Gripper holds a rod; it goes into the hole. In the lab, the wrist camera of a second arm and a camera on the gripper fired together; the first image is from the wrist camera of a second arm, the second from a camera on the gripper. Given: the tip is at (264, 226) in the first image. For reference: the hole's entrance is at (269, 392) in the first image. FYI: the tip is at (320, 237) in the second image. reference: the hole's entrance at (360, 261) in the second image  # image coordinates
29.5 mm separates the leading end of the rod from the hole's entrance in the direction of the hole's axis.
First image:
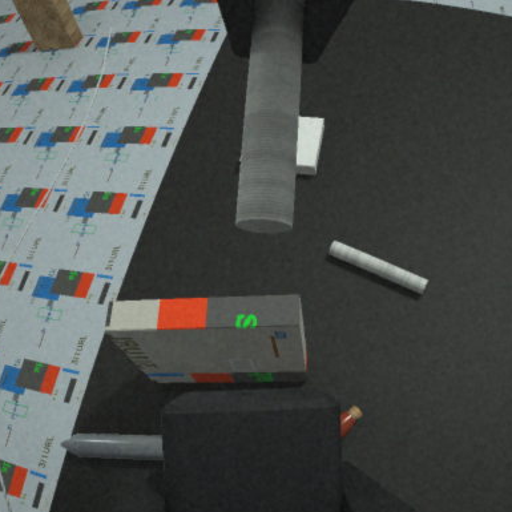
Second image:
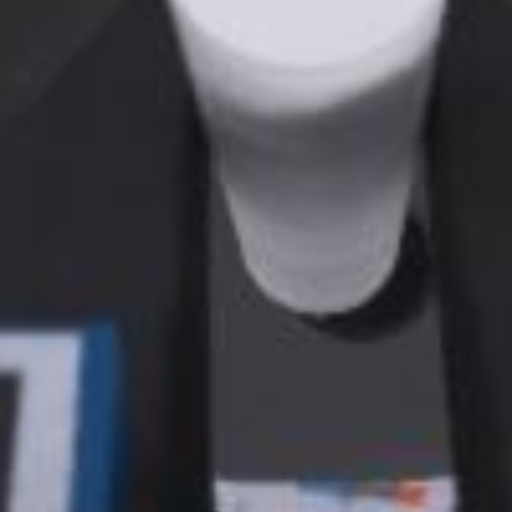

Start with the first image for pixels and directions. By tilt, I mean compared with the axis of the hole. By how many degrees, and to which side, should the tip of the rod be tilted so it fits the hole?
6° to the right
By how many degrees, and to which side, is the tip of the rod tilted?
6° to the left
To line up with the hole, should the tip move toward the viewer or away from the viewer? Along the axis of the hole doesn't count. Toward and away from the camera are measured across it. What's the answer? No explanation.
Away
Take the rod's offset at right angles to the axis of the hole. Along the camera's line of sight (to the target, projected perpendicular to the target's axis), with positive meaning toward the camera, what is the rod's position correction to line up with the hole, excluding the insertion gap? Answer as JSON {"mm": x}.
{"mm": -2.6}
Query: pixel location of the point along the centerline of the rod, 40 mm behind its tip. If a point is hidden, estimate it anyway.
(277, 37)
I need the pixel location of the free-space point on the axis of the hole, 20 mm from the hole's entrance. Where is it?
(264, 281)
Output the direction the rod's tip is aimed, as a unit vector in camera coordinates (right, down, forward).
[-0.07, 1.00, -0.05]
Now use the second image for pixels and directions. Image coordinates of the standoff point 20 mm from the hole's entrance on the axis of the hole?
(332, 222)
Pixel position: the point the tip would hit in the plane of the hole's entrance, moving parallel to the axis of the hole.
(364, 293)
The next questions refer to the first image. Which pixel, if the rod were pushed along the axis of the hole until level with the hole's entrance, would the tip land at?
(271, 393)
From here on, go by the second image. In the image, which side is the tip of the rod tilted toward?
Left
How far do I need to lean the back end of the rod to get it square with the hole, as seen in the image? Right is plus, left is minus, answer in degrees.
-6°
